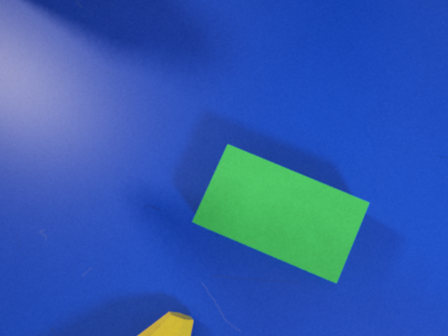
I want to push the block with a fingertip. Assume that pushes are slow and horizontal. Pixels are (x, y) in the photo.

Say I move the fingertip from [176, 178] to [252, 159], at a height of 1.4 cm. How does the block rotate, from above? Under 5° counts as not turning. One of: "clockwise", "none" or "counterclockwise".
clockwise
